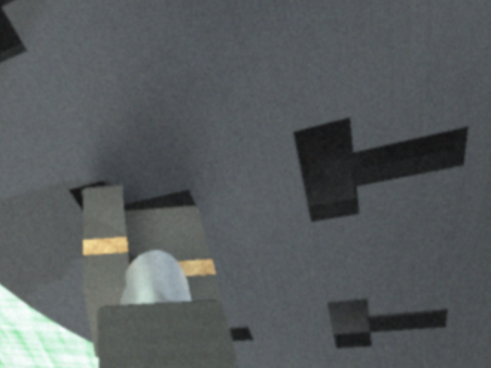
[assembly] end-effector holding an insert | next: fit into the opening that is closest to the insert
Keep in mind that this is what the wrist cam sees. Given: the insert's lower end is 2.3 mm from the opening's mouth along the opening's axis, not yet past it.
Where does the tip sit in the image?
[141, 222]

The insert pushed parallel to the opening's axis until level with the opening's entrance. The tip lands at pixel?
[142, 215]

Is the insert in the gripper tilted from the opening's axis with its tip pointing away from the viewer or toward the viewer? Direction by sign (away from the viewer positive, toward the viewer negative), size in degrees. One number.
3.0

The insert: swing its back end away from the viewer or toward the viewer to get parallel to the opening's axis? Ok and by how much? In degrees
3.0° away

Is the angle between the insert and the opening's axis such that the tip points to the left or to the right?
Left

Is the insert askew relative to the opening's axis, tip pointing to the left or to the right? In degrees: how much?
9.5° left

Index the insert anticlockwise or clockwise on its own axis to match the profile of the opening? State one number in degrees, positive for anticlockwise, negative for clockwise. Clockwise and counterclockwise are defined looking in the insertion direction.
20.6

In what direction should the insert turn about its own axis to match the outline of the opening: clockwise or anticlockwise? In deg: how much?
20.6° anticlockwise
